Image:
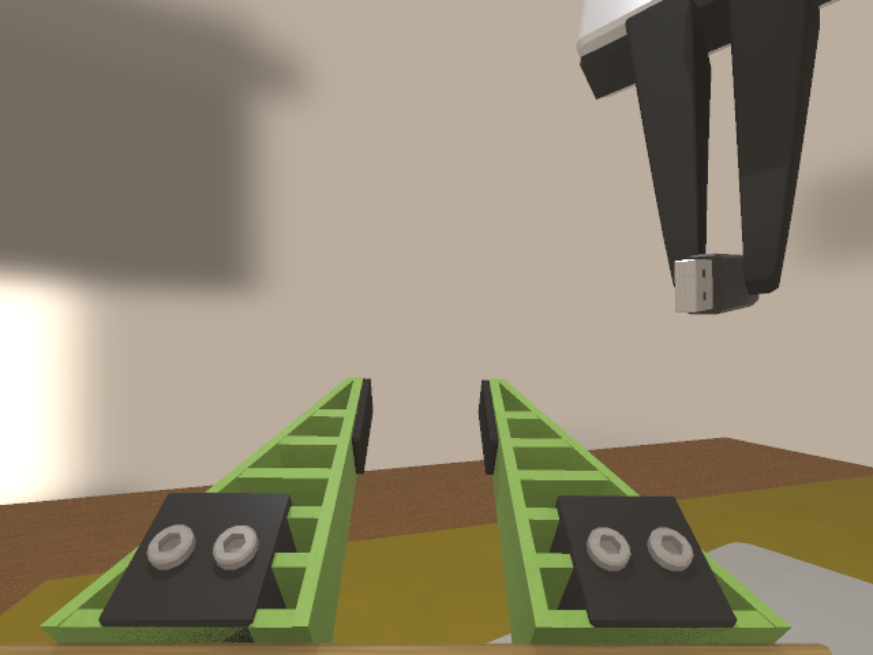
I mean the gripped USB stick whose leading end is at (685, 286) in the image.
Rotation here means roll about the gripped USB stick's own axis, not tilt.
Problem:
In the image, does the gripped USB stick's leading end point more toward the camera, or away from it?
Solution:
toward
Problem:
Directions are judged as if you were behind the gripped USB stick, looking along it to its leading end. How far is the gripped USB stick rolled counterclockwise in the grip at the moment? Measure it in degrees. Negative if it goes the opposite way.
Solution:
5
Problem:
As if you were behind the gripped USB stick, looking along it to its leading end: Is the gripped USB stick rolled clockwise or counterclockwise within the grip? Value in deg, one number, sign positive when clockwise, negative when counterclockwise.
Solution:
-5
